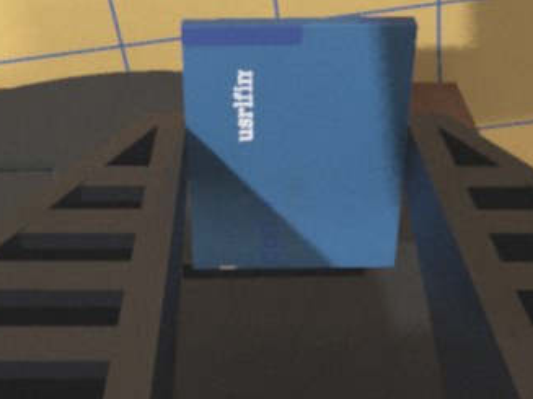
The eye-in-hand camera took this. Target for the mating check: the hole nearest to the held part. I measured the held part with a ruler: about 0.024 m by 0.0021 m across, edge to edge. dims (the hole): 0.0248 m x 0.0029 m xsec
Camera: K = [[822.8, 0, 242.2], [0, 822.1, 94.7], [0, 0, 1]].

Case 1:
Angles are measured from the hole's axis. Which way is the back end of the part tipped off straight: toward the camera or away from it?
The back end is tipped away from the camera.
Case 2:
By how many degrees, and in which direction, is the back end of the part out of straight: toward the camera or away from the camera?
3°, away from the camera
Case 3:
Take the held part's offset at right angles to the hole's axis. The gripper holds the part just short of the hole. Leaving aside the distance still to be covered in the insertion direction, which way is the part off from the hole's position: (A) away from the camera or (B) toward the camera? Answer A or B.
B
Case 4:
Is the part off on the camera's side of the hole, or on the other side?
the camera's side
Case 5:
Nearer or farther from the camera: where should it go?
farther
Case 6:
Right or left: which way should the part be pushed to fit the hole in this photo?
It should be pushed to the left.
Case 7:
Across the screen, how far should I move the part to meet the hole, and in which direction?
2 mm to the left
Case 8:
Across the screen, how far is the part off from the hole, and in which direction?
2 mm to the right
